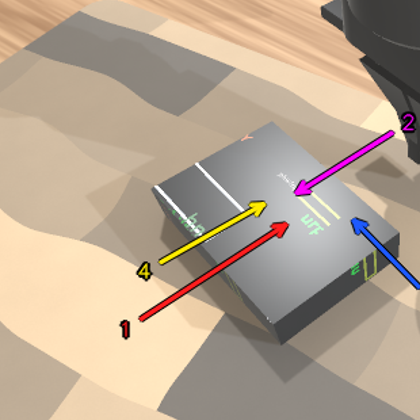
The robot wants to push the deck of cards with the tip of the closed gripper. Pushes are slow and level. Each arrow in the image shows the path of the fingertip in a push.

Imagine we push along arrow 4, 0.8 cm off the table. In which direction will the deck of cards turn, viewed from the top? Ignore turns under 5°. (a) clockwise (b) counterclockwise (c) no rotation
a
